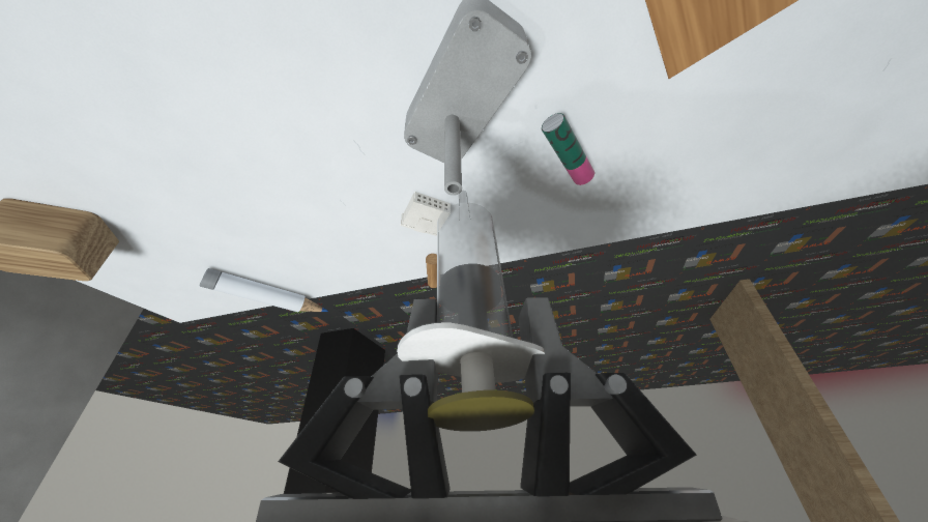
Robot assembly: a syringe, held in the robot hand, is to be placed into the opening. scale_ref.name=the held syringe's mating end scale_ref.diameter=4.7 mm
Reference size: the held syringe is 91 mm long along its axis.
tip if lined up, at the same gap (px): (453, 190)
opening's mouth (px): (453, 188)
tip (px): (462, 193)
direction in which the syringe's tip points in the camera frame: [-0.05, -0.74, 0.67]
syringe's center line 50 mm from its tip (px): (470, 284)
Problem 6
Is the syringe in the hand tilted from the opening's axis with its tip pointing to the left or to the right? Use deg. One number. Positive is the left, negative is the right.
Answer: 1
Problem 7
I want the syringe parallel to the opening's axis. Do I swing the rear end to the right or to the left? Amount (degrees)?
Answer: left, 1 deg
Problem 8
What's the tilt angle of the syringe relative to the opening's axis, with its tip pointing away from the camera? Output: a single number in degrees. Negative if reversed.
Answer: 7
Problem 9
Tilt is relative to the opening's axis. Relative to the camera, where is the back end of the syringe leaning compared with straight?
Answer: Toward the camera
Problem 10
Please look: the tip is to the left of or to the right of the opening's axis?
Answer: right
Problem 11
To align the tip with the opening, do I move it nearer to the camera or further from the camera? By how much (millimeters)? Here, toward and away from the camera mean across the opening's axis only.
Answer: nearer, 1.8 mm
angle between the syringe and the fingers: 12 deg
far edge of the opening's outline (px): (453, 192)
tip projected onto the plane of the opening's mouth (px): (462, 191)
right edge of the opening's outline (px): (458, 188)
